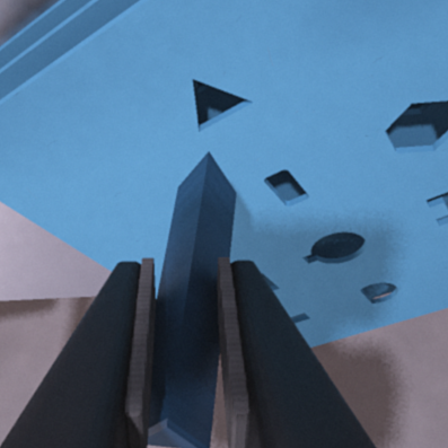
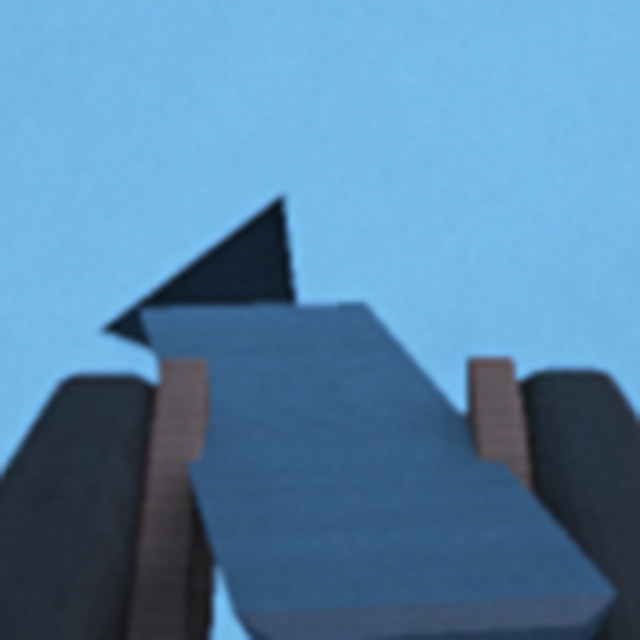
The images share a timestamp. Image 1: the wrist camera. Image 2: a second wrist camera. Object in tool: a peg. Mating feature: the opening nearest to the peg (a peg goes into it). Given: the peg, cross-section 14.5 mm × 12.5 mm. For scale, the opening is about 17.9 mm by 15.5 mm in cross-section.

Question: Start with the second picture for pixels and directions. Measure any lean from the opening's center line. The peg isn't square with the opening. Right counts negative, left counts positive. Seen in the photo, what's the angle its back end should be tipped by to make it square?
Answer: 8°

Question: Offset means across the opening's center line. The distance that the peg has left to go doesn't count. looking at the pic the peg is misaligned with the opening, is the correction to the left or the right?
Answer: to the left

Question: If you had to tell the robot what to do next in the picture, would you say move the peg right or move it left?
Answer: I'd say move it left.

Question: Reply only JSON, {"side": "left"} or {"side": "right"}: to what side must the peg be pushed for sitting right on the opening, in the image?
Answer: {"side": "left"}

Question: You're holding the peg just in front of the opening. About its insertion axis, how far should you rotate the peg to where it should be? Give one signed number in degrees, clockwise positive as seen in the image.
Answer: -36°

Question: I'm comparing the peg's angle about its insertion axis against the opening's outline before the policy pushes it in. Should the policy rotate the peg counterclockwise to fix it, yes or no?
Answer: Yes.

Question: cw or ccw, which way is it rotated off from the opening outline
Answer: cw

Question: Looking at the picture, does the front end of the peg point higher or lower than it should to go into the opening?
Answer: higher
